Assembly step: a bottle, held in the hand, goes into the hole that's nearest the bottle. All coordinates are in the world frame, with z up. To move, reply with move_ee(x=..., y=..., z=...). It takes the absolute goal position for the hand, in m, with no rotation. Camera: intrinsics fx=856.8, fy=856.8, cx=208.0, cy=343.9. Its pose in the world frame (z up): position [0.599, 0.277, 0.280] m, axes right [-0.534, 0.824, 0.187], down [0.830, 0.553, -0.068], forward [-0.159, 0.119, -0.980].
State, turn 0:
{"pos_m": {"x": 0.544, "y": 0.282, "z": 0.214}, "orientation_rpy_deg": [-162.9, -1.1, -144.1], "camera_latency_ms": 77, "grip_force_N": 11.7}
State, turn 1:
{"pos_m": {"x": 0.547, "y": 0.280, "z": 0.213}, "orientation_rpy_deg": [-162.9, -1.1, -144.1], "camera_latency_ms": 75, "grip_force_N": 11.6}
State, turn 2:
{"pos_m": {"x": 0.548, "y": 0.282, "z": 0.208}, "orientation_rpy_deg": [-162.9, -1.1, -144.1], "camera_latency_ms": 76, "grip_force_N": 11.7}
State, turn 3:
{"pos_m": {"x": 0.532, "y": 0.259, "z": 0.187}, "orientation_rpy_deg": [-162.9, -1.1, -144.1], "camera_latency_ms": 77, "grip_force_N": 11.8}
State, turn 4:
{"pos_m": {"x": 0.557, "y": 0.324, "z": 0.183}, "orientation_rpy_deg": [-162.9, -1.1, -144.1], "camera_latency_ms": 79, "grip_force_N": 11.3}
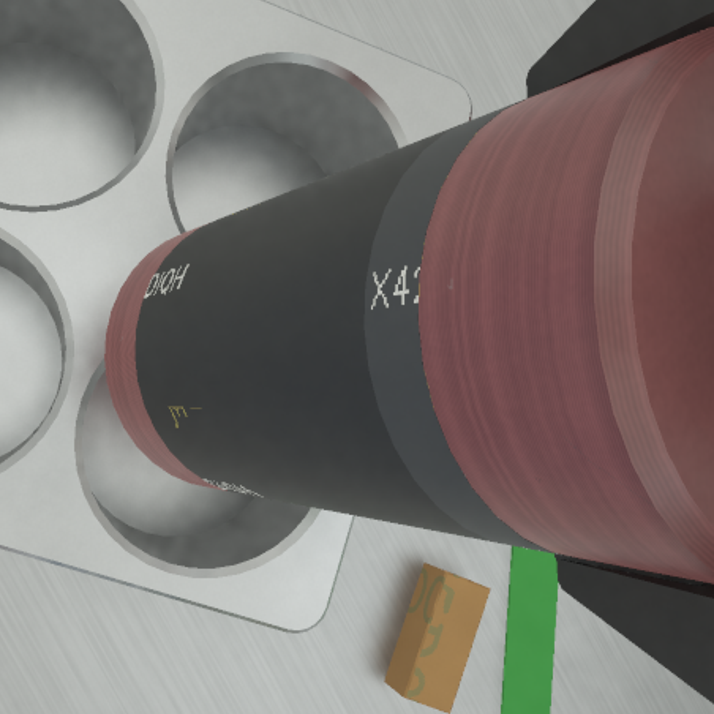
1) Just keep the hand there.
move_ee(x=0.557, y=0.324, z=0.183)

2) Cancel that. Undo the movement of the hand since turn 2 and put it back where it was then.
move_ee(x=0.548, y=0.282, z=0.208)
